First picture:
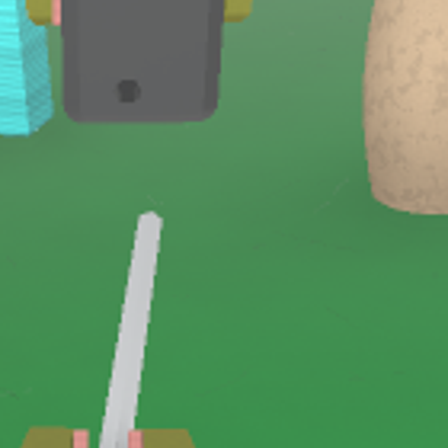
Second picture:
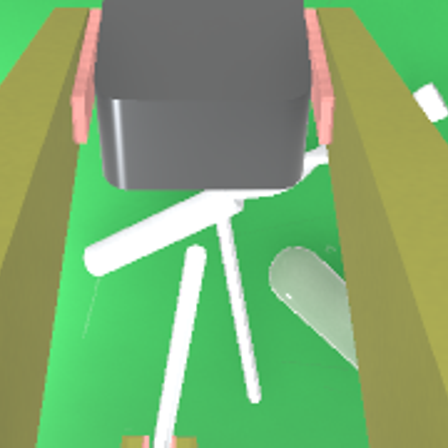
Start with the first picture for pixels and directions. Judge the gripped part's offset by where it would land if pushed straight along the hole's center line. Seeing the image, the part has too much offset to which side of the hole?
The right
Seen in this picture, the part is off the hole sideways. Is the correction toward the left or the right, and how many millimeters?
Toward the left, 1 mm
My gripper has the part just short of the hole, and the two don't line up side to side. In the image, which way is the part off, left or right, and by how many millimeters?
Right, 1 mm
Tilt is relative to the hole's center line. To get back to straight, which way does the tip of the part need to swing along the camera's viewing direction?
Toward the camera
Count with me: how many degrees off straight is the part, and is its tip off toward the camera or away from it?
7 degrees, away from the camera.
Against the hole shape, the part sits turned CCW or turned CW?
CCW
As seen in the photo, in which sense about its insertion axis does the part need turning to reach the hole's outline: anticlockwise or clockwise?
clockwise
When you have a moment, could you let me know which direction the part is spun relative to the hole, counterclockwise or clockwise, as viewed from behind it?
Counterclockwise
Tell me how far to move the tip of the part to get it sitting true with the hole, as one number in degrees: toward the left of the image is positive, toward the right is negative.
6°
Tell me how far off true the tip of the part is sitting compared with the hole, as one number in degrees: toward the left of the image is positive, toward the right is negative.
-6°
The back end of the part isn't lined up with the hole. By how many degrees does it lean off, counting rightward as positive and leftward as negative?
-6°
